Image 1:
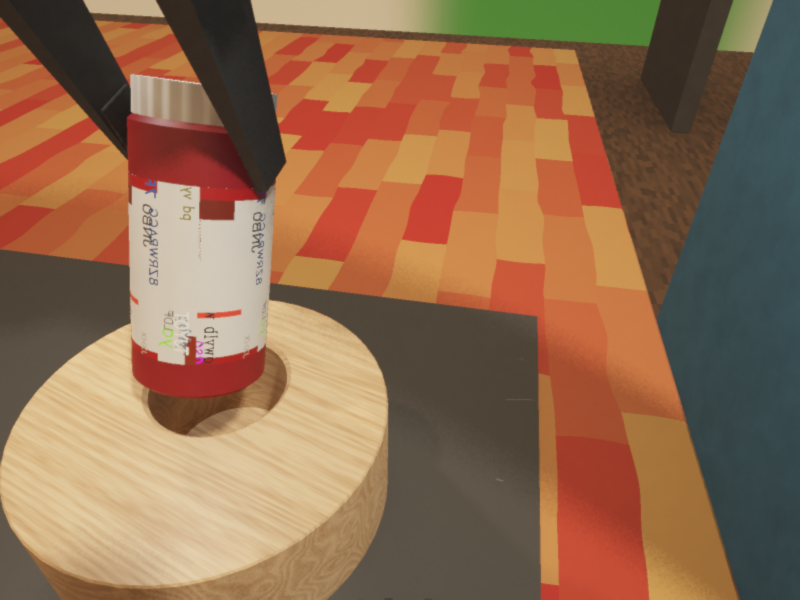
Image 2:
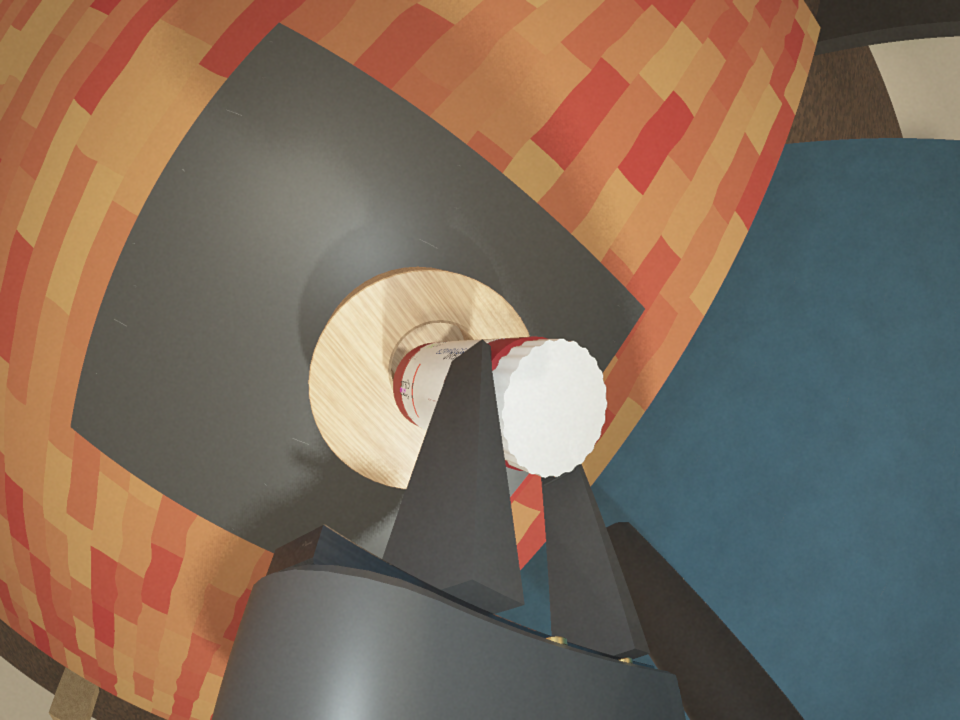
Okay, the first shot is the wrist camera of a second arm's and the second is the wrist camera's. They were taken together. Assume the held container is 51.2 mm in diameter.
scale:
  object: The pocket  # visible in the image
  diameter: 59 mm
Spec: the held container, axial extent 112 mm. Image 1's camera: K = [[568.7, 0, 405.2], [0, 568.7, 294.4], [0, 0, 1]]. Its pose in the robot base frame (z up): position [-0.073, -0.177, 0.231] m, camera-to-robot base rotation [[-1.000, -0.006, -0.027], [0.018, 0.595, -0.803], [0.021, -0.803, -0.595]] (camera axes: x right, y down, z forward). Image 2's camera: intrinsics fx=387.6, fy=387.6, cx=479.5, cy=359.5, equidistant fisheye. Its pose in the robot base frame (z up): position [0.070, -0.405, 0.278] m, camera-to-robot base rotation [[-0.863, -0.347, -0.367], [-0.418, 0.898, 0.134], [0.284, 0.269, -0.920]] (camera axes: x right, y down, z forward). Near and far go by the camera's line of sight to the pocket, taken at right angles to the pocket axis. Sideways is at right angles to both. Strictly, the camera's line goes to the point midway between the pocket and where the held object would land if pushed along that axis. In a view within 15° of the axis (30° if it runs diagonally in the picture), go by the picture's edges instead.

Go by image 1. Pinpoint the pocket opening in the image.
[218, 380]
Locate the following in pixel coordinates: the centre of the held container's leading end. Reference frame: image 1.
[200, 370]
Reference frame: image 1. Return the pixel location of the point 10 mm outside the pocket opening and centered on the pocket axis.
[214, 363]
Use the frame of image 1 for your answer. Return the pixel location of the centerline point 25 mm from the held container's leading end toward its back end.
[201, 313]
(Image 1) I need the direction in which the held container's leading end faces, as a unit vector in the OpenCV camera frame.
[-0.13, 0.94, 0.31]
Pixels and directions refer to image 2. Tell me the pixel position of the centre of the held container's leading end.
[432, 385]
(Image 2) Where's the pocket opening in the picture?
[438, 369]
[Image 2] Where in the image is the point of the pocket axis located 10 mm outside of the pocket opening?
[441, 374]
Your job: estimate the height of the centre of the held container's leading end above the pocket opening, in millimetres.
13.3
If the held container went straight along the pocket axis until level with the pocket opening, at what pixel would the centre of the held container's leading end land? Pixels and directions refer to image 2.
[429, 378]
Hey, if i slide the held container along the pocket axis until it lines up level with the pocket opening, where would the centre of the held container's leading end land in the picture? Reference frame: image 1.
[206, 392]
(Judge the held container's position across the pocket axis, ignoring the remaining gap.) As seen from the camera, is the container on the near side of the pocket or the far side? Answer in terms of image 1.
near
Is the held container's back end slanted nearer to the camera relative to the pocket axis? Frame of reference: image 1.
No
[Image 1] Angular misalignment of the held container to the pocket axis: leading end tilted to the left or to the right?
Left
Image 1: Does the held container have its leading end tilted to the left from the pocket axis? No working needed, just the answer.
Yes
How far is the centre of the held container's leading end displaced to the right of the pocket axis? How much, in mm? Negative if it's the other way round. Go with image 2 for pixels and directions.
-7.8
